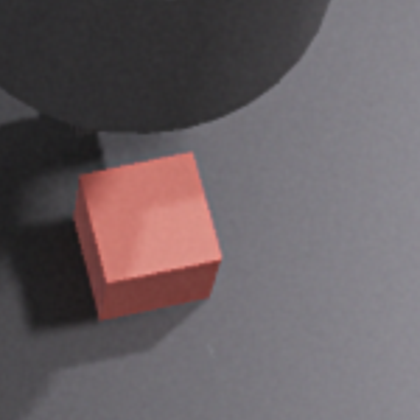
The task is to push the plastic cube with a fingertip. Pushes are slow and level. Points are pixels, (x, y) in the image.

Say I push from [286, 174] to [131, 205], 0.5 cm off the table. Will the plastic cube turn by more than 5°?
Yes
